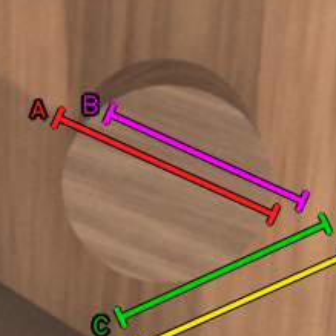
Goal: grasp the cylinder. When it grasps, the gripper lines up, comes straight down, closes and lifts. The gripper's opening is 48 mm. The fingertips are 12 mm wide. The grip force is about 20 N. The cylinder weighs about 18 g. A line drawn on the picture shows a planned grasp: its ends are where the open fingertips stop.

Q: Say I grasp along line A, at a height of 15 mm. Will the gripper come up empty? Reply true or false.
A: false
